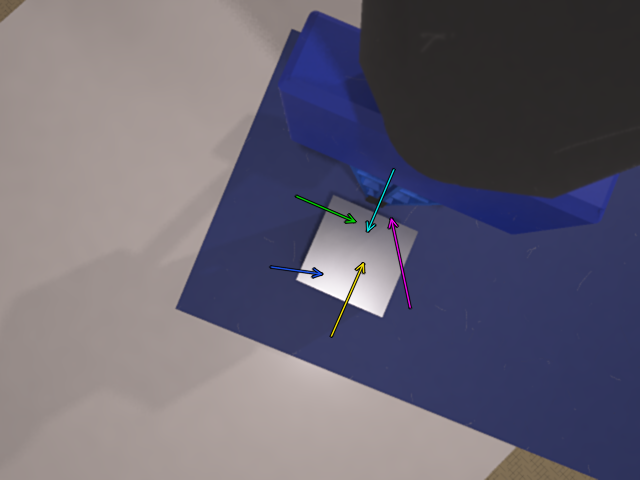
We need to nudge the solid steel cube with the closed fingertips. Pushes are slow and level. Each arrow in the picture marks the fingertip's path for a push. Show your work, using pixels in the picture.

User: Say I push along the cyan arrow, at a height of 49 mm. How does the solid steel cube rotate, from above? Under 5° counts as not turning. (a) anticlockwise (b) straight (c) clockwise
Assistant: Center of mass: (353, 256)
Path: (393, 169) to (367, 230)
Looking along the push, its line passes 1 mm left of the center of mass.
That leaves almost no lever to turn it.
Answer: b
